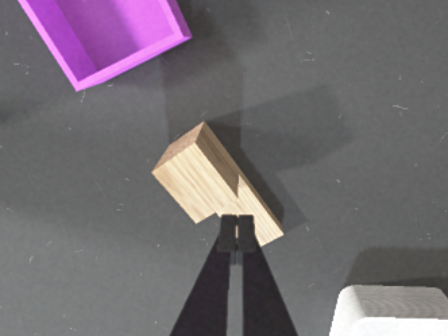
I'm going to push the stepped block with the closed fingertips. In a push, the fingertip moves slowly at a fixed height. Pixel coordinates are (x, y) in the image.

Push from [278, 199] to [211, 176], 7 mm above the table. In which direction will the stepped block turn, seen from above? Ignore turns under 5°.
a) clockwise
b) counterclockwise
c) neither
a
